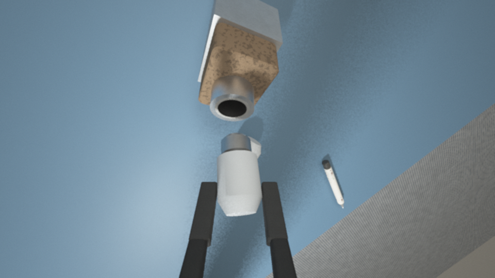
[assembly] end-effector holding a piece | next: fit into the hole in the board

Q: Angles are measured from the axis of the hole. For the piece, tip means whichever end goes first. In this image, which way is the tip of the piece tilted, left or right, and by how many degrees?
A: Left, 5 degrees

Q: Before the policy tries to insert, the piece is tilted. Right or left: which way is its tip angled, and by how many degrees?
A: Left, 5 degrees

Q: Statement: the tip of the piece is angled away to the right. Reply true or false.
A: false

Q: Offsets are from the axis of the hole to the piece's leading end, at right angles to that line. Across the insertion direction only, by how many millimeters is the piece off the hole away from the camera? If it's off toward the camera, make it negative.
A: +3.7 mm

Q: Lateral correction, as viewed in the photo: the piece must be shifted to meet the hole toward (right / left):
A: Left

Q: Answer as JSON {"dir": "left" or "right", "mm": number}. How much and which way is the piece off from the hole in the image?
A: {"dir": "right", "mm": 2.6}
